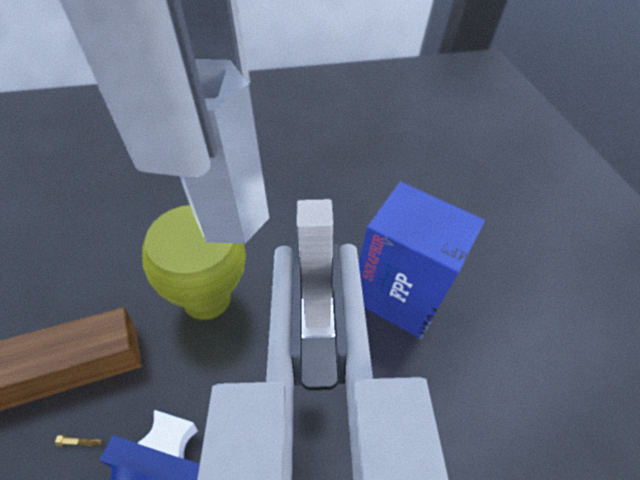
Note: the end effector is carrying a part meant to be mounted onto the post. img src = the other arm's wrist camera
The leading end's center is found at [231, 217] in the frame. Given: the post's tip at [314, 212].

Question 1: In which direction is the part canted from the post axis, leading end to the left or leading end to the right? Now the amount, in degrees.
0°
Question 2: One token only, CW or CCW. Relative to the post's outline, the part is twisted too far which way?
CW
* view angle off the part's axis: 42°
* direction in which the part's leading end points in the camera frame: [0.01, 0.62, 0.79]
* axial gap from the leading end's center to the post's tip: 1.4 mm
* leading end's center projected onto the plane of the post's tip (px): [232, 221]
